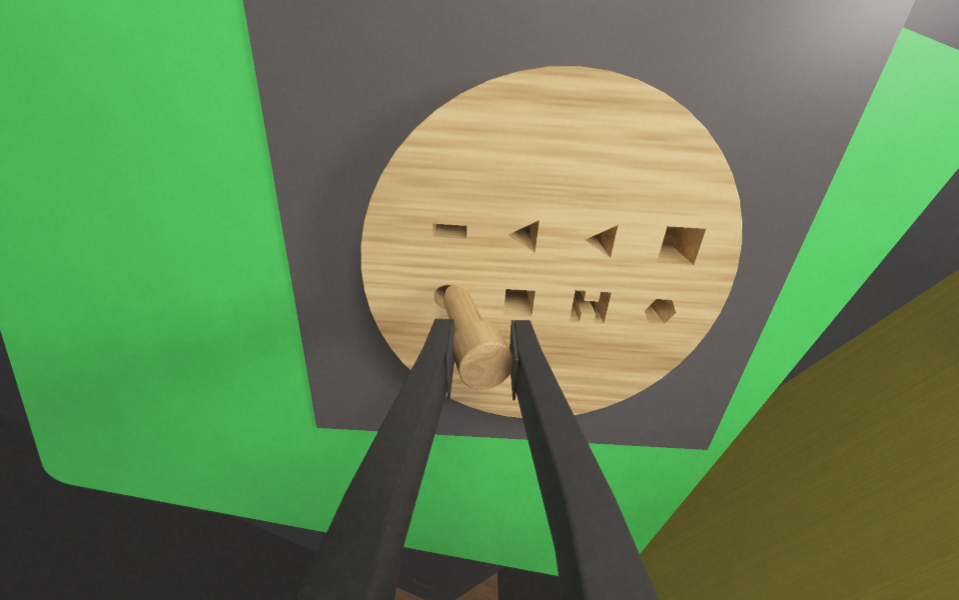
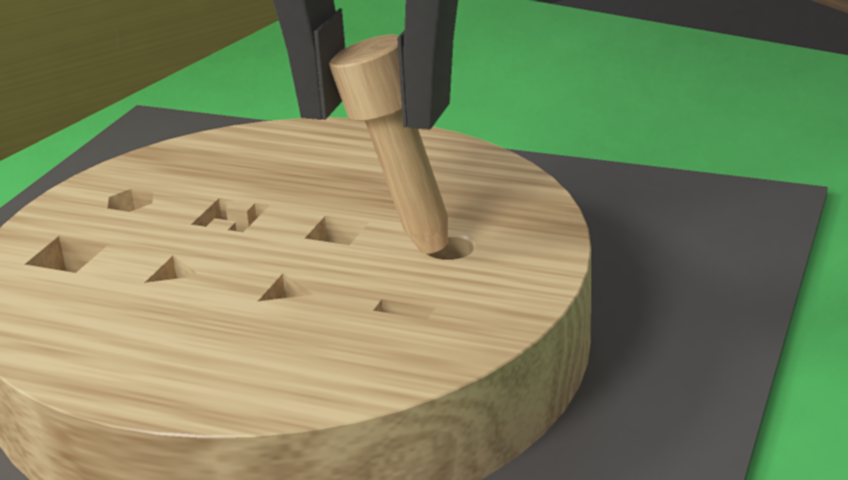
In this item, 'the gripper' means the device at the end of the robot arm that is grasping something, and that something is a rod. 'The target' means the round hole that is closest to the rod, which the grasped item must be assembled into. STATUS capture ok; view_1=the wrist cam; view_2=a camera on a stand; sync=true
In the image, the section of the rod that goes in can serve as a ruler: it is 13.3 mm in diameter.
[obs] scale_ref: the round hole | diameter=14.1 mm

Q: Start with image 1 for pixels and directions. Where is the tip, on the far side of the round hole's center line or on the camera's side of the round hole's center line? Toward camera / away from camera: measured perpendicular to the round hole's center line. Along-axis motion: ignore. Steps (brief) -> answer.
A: Image 1: tip at [453, 292], round hole at [447, 298]
Image 2: tip at [434, 246], round hole at [449, 246]
Let g be the gap along the axis, d the offset away from image 1's camera, and s the offset to the right in image 1
s ≈ 2.4 mm
In image 1 it looks -3.3 mm out along the axis: 0.47 g + 0.88 d - 0.01 s = -3.3
In image 2 it looks 0.4 mm out along the axis: 0.87 g + 0.44 d + 0.24 s = 0.4
Solving: g = 2.3 mm, d = -5.0 mm
So: Camera's side
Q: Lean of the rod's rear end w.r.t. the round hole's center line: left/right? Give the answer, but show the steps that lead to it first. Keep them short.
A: Tip at [453, 292]
50 mm back along its center line: [479, 350]
If it were straight, that would be at [444, 351]
The difference has a component of 34.3 px right
At about 2.58 px/mm, that's 34.3 / 2.58 = 13.3 mm
Its rear end leans asin(13.3 / 50) = 15° that way, so its tip points left
So: Right
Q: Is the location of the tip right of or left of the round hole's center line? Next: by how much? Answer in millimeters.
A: 2.4 mm right
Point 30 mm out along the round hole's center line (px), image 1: [442, 330]
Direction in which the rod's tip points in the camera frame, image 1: [-0.25, -0.46, 0.85]
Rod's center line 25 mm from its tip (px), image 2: [407, 169]
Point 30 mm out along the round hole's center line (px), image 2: [444, 153]
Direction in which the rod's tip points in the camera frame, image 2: [0.31, 0.87, 0.39]
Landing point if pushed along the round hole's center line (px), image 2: [434, 252]
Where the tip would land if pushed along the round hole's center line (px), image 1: [454, 290]
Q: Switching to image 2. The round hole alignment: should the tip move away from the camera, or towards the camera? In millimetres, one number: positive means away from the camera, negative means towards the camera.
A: 3.1
